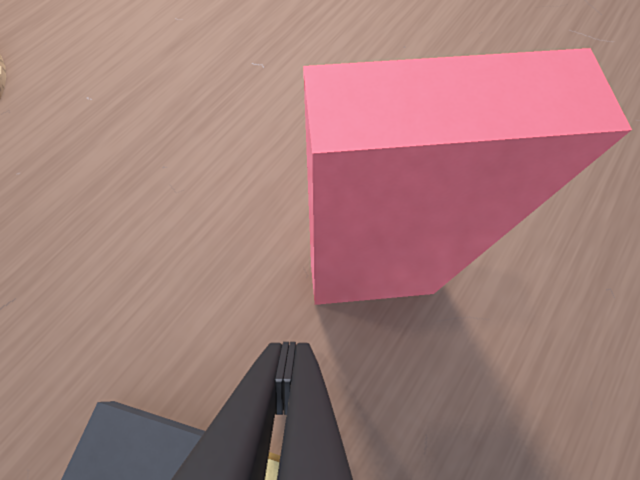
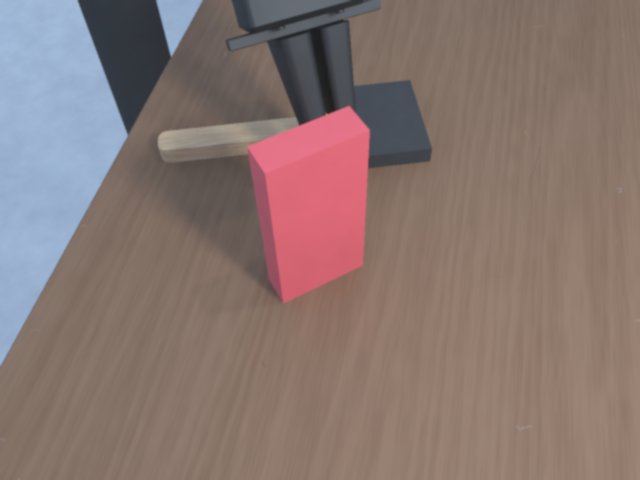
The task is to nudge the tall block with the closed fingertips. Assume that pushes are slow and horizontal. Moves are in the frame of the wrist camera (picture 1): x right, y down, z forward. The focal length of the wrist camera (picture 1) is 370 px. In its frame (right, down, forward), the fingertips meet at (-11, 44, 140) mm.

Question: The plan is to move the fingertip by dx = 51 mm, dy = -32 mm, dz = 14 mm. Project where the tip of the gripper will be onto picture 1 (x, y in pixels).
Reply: (414, 269)

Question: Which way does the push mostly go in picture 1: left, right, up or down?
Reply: right

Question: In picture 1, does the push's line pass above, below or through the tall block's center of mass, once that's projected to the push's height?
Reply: Below it

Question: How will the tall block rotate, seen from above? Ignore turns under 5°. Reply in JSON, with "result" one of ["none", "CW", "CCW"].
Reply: {"result": "CCW"}

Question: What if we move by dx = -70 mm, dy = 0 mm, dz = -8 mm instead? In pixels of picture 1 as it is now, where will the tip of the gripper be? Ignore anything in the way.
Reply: (92, 362)

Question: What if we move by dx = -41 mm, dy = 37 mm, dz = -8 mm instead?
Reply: (173, 466)
